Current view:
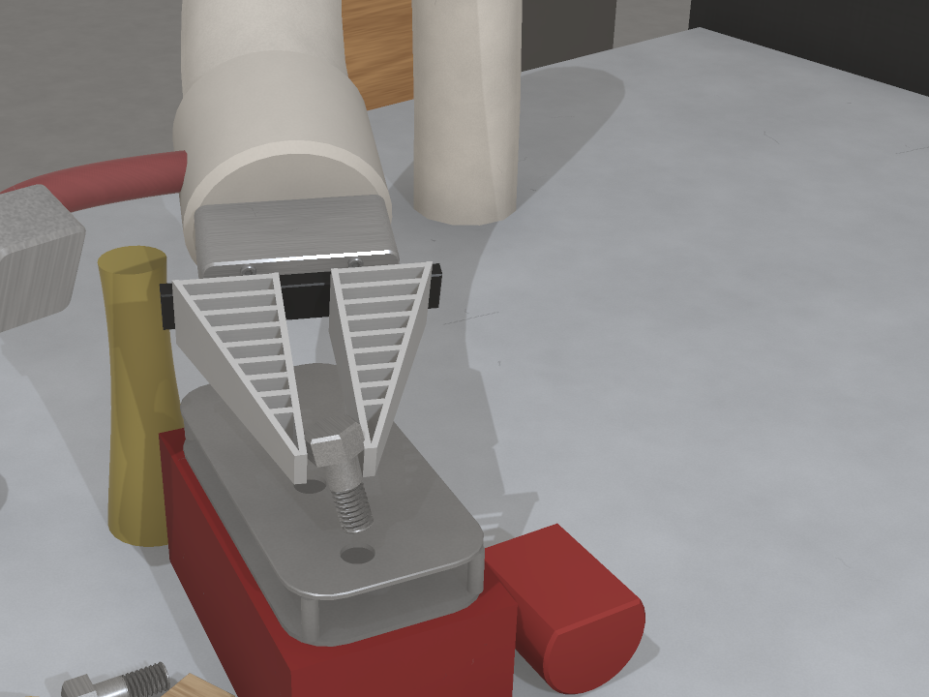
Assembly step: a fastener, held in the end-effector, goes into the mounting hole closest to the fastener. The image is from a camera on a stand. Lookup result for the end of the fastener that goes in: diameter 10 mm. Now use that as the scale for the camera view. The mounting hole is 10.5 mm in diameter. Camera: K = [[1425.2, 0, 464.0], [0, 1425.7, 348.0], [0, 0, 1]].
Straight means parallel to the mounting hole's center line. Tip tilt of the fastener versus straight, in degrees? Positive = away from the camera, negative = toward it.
-9°

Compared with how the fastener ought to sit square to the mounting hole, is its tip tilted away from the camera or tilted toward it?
Toward it

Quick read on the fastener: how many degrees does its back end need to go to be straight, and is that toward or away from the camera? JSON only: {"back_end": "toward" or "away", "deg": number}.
{"back_end": "toward", "deg": 9}

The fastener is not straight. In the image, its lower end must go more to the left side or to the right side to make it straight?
left

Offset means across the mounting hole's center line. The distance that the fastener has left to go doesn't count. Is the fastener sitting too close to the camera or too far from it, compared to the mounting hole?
Too far
